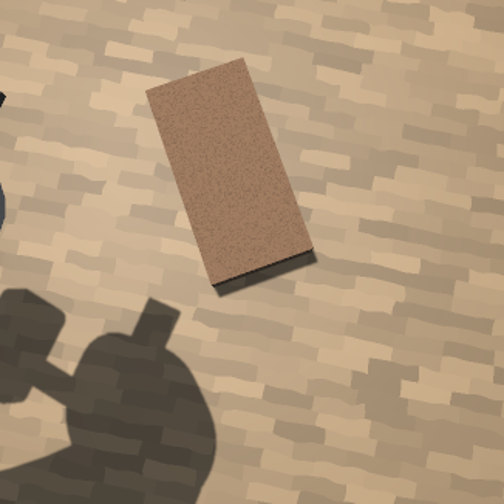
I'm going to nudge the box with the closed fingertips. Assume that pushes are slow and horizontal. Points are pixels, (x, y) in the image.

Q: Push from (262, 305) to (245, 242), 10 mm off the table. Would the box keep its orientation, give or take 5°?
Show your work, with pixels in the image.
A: In the image, it goes mostly up.
The center of mass is at (228, 172).
The push's line passes through the center of mass.
Pushing up, through the center of mass, slides it with almost no turn.
Answer: Yes
